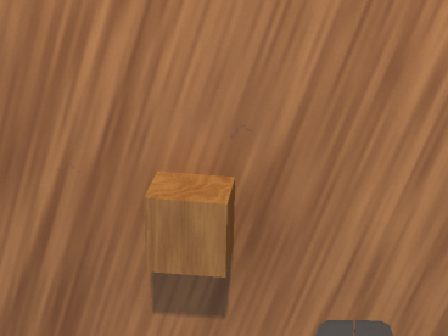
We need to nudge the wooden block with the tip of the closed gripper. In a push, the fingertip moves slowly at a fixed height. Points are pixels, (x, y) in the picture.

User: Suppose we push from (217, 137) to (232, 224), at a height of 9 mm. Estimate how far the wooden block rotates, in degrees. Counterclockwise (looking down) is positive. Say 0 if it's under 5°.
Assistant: -36
